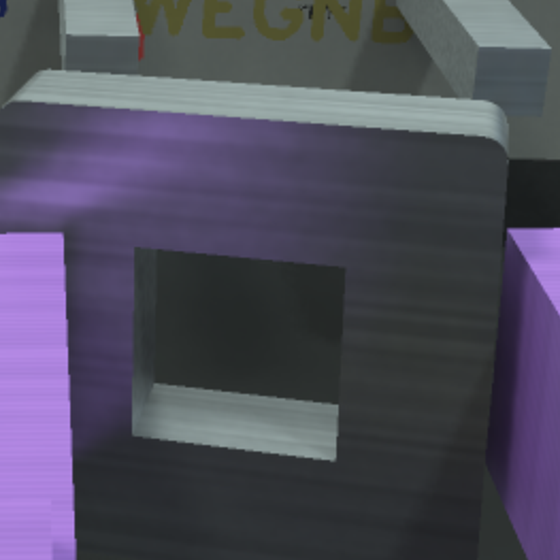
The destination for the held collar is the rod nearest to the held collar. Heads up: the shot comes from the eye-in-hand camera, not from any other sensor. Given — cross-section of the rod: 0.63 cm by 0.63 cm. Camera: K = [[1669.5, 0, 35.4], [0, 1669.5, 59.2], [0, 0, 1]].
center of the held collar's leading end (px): (252, 305)
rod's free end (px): (101, 69)
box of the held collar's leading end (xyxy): [28, 66, 509, 543]
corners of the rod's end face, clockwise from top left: (66, 34), (139, 36), (135, 104), (63, 102)
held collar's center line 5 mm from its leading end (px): (240, 338)
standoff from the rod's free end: 41.7 mm
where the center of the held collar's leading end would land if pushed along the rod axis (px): (191, 76)
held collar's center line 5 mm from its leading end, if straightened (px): (262, 345)
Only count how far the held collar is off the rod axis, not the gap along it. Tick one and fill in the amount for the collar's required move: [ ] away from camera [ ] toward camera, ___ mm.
Toward camera, 2.2 mm
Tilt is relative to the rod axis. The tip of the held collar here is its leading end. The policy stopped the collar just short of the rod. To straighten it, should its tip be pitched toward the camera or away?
Its tip should be pitched toward the camera.
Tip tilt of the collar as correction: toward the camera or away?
As correction, the tip should be tilted 7° toward the camera.
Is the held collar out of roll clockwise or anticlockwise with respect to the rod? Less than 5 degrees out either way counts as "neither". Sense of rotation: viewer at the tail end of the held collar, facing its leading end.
neither
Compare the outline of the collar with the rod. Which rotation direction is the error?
Counterclockwise
